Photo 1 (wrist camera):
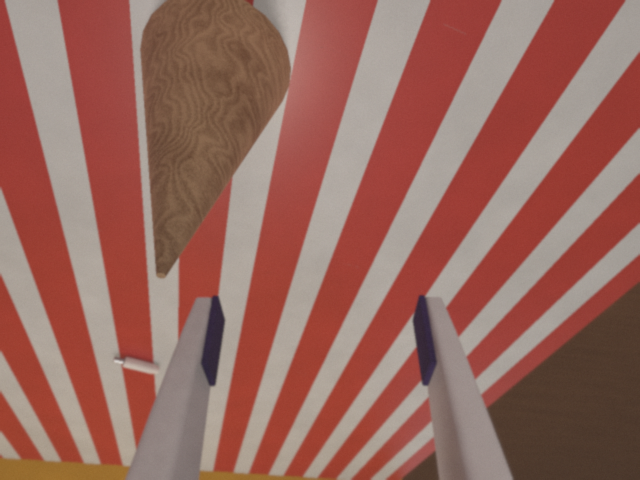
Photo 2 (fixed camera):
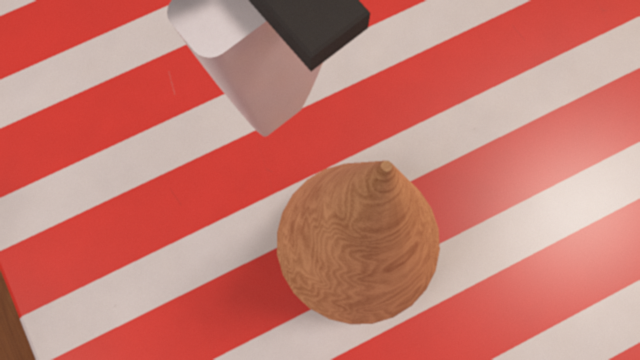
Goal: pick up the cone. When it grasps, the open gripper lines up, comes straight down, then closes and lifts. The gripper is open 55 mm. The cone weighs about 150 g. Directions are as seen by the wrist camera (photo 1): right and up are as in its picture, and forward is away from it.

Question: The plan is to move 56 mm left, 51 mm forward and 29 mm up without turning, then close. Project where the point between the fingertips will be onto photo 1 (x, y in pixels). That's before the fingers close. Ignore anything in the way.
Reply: (176, 215)

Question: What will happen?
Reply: It's held firmly, and lifts cleanly.

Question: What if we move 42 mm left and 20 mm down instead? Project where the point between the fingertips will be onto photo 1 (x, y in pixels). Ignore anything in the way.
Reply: (170, 377)

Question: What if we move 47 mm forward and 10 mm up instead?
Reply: (319, 264)

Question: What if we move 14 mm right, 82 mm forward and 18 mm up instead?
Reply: (350, 242)

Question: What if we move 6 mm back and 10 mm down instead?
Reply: (318, 347)
